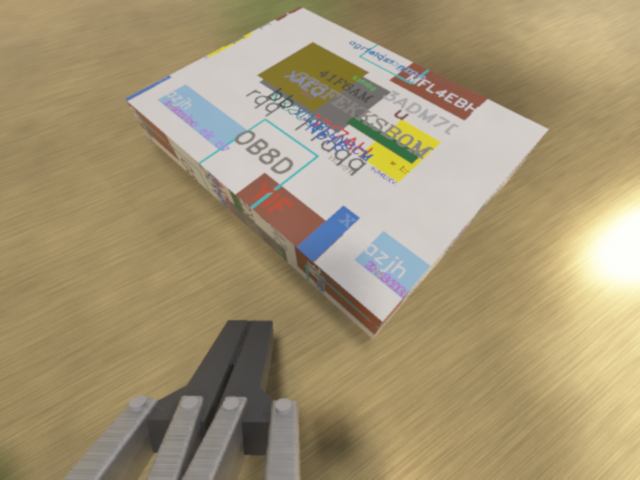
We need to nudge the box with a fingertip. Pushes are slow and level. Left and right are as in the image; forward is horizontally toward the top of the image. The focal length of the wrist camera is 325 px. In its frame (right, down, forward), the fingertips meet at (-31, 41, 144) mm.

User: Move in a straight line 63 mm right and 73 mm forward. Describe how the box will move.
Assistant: It slides, and turns counterclockwise by about 25° (seen from above).
